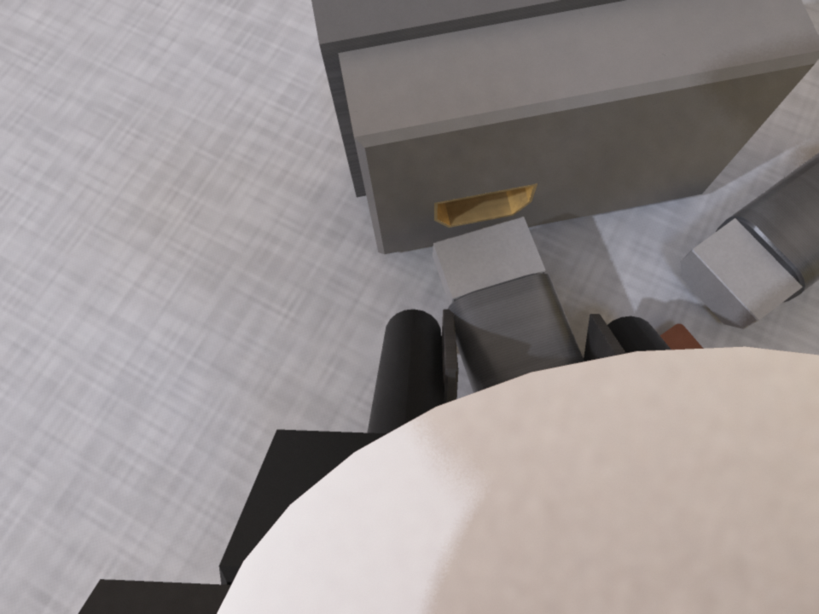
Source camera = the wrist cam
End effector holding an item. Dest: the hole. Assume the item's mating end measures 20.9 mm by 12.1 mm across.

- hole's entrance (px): (483, 207)
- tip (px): (475, 240)
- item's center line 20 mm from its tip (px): (506, 320)
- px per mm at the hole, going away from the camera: 1.9
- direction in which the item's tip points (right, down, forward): [-0.30, -0.91, 0.29]
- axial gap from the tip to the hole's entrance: 6 mm
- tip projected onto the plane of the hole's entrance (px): (470, 216)
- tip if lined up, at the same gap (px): (489, 232)
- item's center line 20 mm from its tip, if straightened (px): (496, 323)
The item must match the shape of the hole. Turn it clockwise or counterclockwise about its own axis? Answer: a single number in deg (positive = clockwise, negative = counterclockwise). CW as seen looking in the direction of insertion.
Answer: -1
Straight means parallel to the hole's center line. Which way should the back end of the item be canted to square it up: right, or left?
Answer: It should be canted left.
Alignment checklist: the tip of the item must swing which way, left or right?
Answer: right
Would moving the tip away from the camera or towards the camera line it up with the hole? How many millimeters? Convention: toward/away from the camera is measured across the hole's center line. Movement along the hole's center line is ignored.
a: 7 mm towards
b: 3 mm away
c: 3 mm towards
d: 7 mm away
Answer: c
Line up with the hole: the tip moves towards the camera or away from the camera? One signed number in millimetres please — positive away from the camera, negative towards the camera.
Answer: -3
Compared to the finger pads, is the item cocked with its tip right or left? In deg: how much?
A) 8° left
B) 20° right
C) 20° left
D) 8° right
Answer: C
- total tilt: 7°
